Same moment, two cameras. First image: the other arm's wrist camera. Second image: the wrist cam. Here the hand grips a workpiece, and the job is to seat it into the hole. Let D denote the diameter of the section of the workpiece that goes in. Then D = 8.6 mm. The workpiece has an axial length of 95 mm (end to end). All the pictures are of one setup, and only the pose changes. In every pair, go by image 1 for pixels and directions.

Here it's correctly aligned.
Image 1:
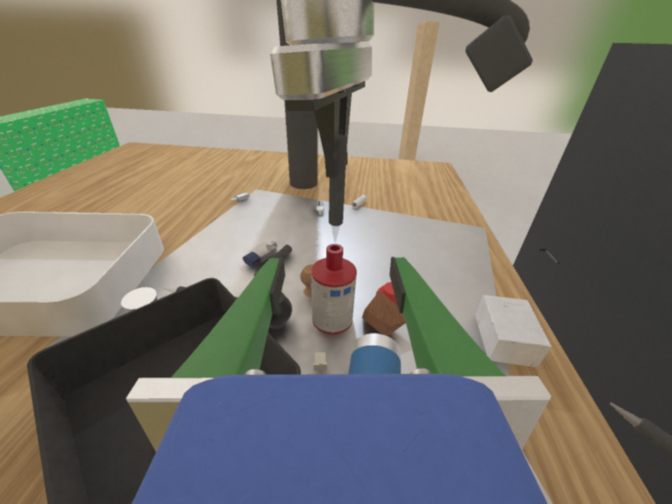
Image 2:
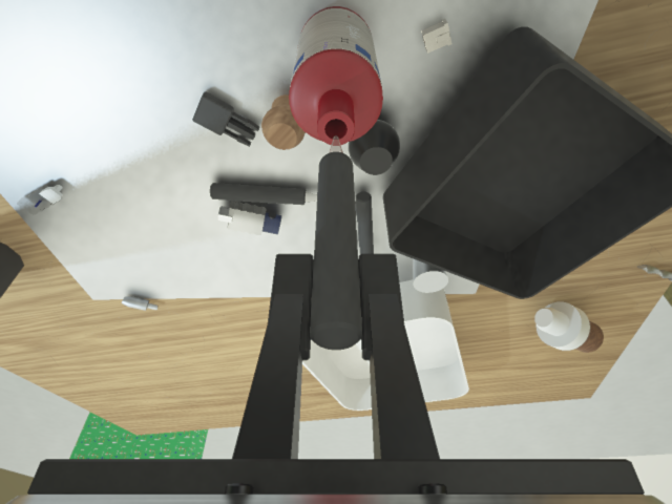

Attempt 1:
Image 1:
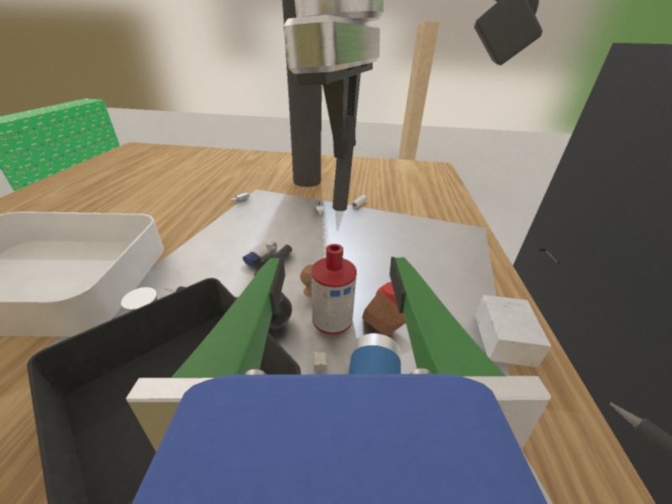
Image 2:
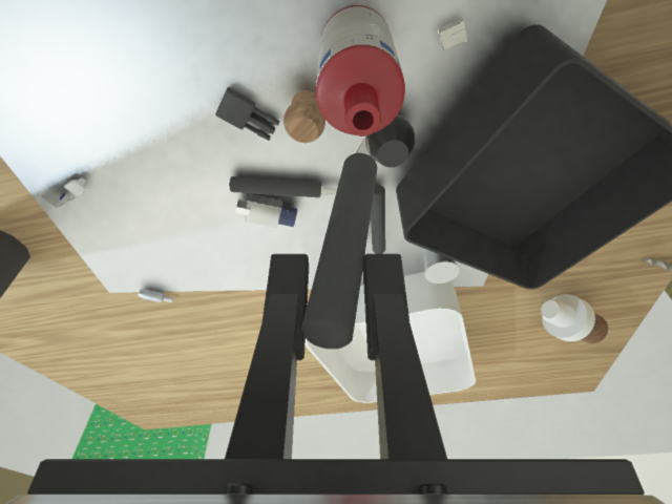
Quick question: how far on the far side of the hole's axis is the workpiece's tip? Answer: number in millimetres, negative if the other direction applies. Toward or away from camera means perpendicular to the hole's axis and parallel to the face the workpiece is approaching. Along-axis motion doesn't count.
-1
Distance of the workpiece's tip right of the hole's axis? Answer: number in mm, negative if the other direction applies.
2
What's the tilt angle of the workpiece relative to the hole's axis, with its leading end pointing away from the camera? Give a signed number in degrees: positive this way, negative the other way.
-9

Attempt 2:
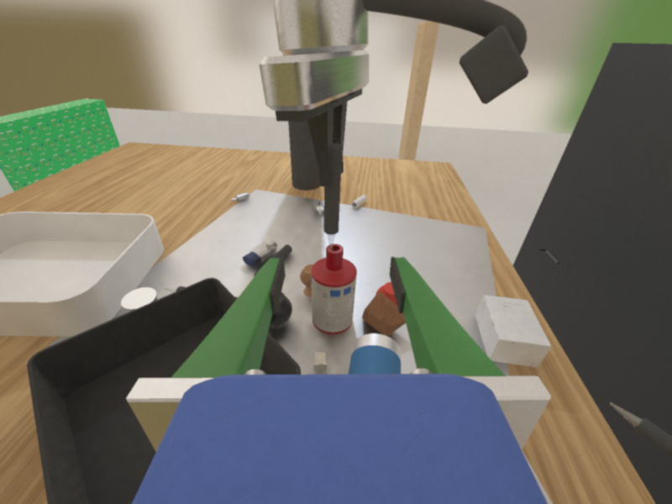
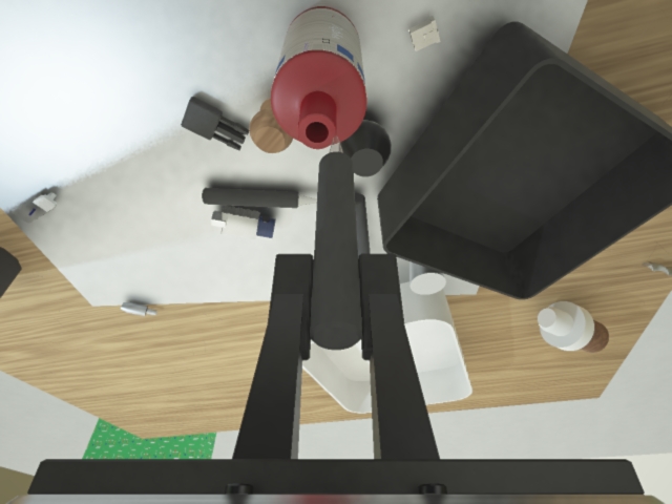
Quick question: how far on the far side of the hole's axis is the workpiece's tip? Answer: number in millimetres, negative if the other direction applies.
-7
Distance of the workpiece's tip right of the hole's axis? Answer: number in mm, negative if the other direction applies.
-4
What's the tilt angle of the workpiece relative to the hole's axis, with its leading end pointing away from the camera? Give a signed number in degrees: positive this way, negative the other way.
0

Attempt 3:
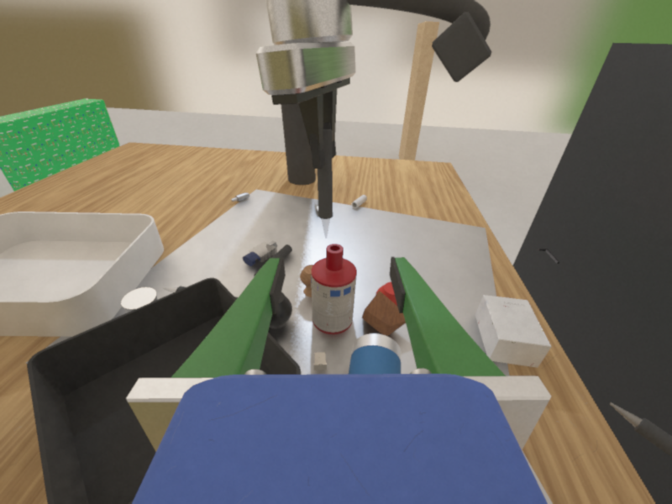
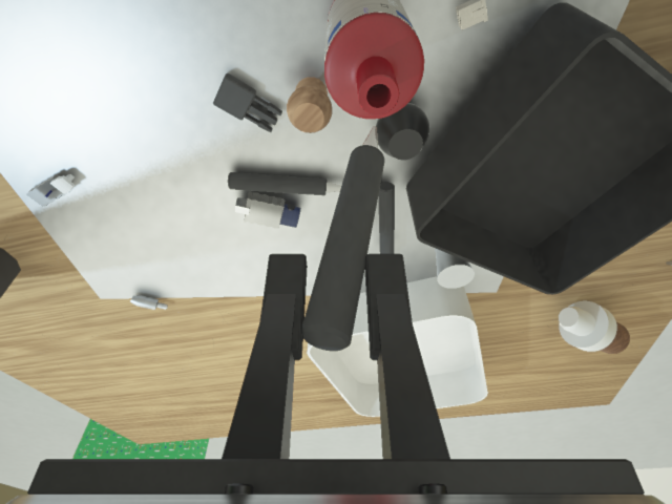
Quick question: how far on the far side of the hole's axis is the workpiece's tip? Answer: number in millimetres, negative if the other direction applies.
5
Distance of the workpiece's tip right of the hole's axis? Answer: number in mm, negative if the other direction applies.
-8
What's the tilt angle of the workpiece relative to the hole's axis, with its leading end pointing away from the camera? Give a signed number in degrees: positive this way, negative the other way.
-13

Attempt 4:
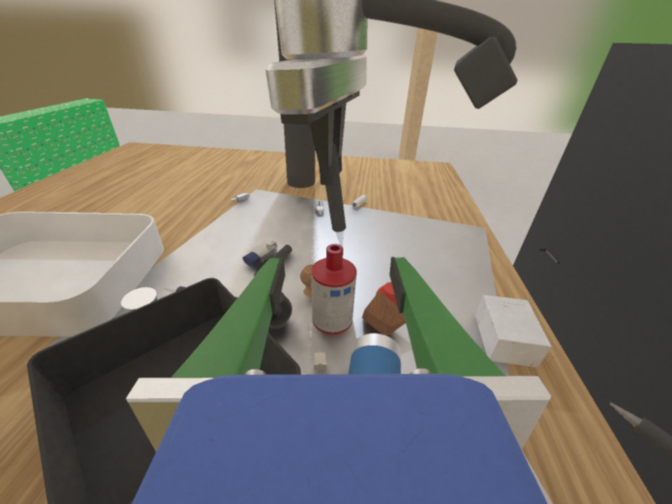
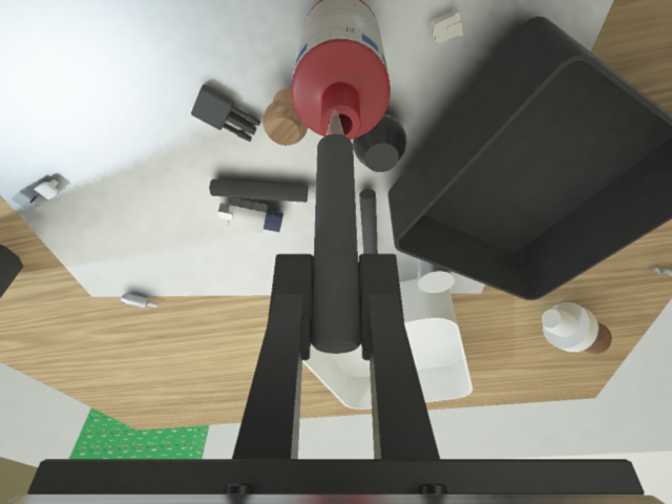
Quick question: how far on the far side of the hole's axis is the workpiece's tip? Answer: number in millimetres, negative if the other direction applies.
0
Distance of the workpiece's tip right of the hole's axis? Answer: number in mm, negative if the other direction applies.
7
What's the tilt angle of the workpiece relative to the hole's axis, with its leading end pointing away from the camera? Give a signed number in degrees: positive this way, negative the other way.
-2
